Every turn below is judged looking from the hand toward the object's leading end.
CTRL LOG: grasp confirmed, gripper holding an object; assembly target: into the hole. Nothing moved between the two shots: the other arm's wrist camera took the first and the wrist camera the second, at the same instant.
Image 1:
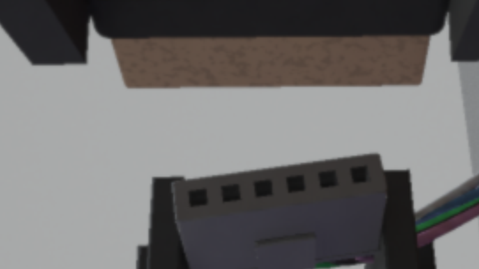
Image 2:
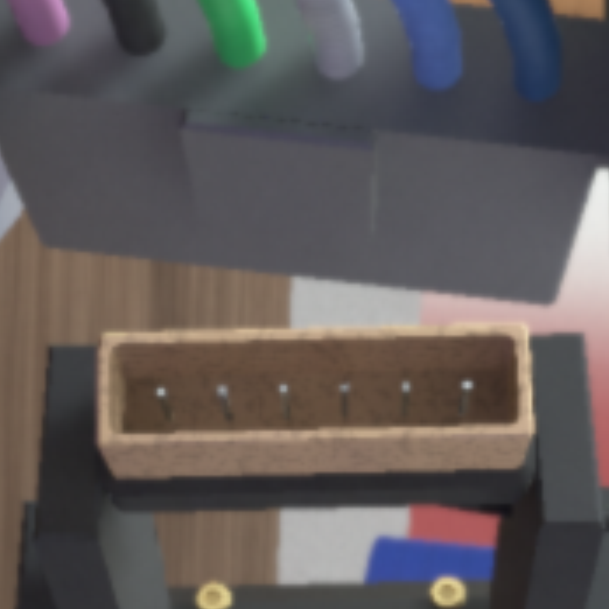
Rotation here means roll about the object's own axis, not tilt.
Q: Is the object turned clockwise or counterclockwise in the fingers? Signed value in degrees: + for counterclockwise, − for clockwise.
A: -7

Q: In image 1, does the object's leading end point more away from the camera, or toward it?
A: Toward
